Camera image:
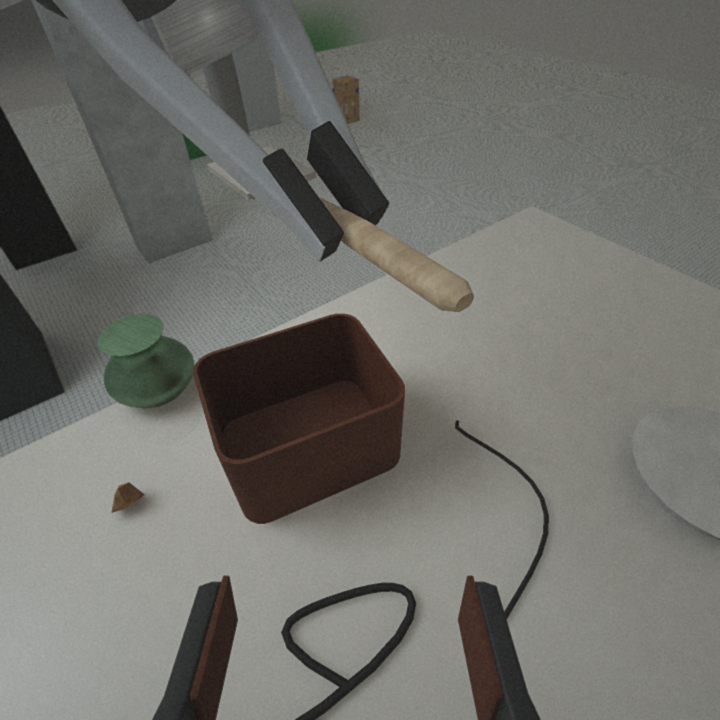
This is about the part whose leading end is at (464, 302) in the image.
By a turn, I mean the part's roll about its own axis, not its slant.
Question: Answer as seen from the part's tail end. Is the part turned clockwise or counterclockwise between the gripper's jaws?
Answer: counterclockwise
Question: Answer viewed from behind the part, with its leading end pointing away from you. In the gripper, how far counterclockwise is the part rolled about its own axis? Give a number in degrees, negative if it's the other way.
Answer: 12
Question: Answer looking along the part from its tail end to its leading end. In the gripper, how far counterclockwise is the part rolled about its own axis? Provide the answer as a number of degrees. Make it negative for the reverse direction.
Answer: 12
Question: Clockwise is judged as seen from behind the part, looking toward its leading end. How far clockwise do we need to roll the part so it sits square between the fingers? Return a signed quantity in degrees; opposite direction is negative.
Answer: 12
